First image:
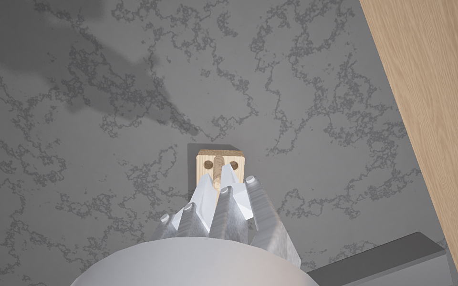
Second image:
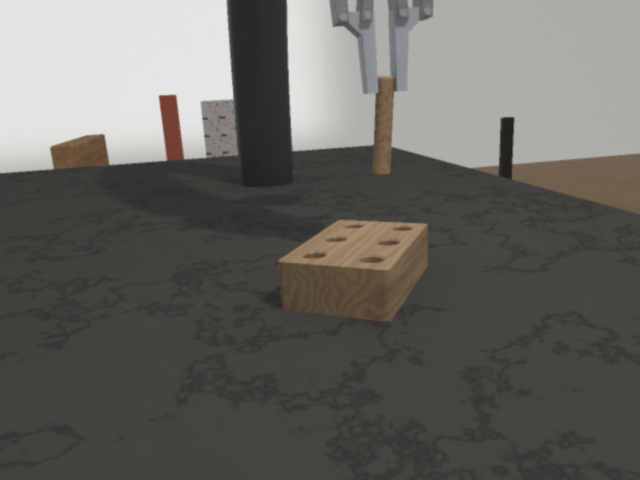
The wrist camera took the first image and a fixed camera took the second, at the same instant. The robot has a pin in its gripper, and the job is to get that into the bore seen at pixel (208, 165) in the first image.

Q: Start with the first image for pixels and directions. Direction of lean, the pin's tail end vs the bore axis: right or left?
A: Right
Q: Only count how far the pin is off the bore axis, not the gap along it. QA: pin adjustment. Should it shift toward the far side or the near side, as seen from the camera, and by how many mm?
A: Far side, 21.0 mm
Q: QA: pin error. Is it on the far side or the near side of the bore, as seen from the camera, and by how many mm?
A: Near side, 21.0 mm
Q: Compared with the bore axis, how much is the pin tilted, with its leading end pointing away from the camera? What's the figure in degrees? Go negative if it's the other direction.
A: 2
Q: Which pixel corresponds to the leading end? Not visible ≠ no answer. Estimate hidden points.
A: (218,159)
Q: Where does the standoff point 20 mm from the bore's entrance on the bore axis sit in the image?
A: (206,171)
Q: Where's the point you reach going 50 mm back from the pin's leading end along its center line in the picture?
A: (220,178)
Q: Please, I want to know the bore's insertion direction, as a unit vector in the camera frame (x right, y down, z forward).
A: [-0.02, -0.24, 0.97]
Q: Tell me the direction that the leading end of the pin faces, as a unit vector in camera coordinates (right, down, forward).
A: [-0.08, -0.21, 0.98]
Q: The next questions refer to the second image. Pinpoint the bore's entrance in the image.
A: (353,225)
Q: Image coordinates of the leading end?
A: (381,174)
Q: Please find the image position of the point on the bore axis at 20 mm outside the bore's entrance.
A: (352,196)
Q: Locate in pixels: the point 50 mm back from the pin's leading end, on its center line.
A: (384,97)
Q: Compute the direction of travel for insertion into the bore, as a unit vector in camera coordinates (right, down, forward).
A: [0.05, 0.96, 0.27]
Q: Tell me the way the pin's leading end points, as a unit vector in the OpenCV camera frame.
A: [-0.01, 0.97, 0.26]
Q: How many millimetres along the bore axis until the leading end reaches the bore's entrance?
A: 31.2 mm
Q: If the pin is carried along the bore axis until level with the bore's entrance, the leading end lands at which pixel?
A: (382,219)
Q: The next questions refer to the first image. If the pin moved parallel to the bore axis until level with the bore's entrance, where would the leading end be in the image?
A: (219,151)
